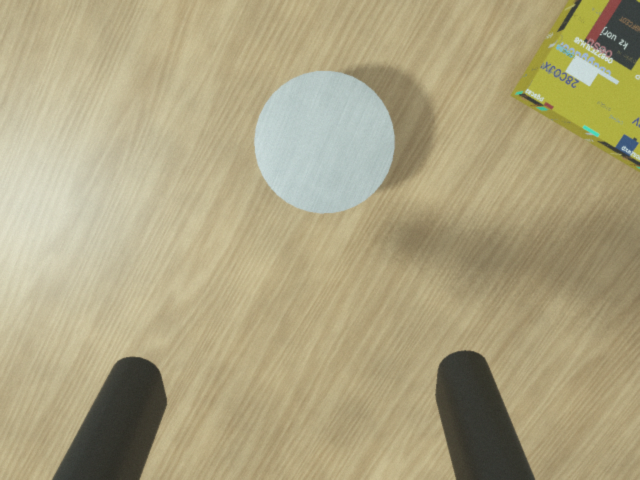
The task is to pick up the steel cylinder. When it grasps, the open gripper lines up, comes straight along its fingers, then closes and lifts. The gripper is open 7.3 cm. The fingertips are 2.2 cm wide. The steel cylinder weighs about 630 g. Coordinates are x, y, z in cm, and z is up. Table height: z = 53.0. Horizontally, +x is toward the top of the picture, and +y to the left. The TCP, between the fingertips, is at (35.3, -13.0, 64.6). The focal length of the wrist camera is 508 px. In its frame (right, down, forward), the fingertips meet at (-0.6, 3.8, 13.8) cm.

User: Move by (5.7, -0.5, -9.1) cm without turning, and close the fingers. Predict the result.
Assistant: It's held firmly, and lifts cleanly.

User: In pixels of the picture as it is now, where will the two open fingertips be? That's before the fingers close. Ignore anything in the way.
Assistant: (237, 151) and (411, 146)

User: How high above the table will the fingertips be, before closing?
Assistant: 2.4 cm

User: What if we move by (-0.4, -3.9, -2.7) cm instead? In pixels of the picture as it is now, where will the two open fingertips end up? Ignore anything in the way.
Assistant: (313, 354) and (540, 350)

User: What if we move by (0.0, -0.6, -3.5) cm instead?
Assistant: (215, 331) and (431, 327)

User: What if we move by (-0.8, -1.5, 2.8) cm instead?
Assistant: (197, 479) and (529, 475)

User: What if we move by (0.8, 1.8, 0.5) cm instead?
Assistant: (88, 361) and (368, 356)
